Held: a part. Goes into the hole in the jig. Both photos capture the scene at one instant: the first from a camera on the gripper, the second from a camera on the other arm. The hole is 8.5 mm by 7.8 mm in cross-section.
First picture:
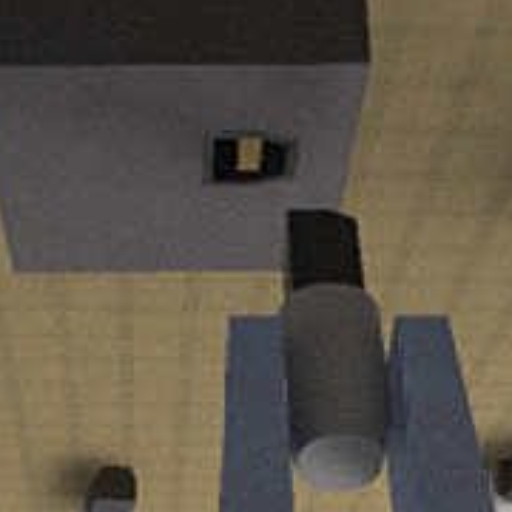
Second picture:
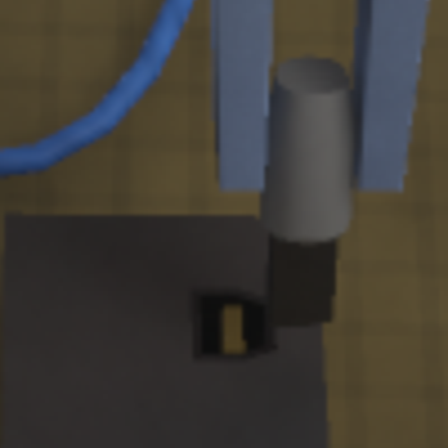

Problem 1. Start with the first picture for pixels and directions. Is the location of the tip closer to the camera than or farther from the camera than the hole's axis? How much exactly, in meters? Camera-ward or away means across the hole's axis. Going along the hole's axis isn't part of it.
Farther, 0.004 m

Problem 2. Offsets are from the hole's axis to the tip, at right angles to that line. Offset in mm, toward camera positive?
-4 mm

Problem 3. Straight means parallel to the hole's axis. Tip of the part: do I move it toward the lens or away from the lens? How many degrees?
Toward the lens, 19°

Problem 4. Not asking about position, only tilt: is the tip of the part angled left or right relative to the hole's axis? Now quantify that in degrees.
Left, 1°

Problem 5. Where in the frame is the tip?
[319, 236]

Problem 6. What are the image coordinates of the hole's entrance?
[249, 160]

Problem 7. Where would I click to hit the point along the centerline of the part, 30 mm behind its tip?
[339, 461]

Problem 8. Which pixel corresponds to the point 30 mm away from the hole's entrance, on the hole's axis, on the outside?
[258, 428]

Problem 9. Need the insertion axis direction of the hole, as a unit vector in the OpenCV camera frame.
[-0.01, -0.93, 0.36]

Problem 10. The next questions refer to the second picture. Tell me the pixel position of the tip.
[299, 308]

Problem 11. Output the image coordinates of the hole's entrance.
[233, 325]

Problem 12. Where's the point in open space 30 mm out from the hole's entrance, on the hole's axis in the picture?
[248, 155]

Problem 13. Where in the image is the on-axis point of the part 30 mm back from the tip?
[312, 77]

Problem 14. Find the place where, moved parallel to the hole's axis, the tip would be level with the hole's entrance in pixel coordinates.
[295, 347]

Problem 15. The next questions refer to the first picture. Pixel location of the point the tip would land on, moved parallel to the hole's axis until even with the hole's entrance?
[316, 176]

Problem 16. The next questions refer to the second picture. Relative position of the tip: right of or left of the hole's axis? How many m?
Right, 0.007 m

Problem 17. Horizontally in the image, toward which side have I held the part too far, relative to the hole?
The right.

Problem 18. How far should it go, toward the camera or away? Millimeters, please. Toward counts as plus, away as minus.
-2 mm

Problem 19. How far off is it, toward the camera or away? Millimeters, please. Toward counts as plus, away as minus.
+2 mm

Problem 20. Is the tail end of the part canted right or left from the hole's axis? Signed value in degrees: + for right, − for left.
-3

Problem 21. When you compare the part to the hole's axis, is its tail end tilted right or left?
Left
